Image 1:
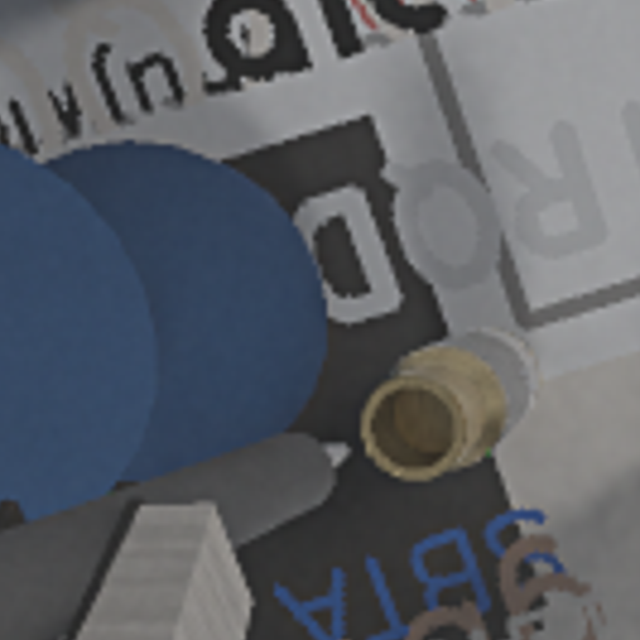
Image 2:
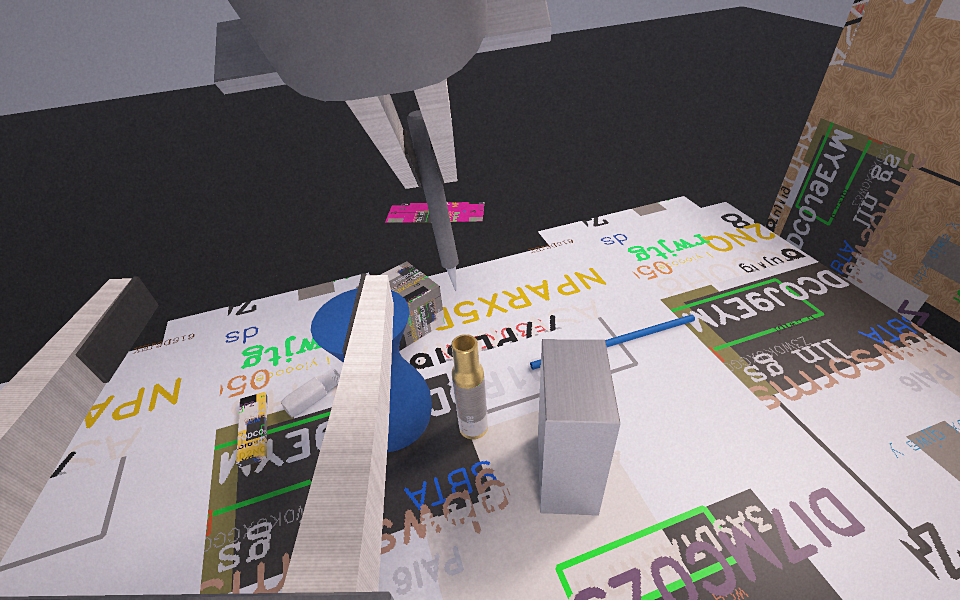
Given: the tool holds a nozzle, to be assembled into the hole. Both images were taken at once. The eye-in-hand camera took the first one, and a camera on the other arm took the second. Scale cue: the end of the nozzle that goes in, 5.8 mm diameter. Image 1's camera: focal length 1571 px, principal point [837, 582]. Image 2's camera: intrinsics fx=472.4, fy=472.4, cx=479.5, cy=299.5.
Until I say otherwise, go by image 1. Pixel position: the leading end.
[345, 450]

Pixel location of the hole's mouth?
[413, 428]

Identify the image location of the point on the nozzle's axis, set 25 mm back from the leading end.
[277, 479]

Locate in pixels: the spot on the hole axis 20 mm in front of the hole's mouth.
[387, 445]

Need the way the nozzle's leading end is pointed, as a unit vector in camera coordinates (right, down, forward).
[0.00, -0.21, 0.98]

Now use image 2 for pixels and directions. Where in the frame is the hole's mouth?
[464, 343]

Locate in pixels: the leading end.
[456, 290]

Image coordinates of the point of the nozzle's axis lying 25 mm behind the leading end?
[448, 253]

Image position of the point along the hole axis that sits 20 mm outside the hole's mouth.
[461, 318]

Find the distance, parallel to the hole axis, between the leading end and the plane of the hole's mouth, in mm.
39.6 mm

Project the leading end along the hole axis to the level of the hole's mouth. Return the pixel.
[462, 341]

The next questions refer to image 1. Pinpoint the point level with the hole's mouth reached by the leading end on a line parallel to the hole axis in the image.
[403, 415]

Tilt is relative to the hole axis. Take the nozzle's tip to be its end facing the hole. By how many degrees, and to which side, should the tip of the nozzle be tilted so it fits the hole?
5° to the left

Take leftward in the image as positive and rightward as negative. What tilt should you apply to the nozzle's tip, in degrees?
5°

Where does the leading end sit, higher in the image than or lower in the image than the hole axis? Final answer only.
higher

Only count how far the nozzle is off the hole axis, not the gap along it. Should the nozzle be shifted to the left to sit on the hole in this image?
No

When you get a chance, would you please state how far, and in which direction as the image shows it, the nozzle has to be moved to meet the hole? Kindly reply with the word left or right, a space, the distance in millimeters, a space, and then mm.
right 1.4 mm
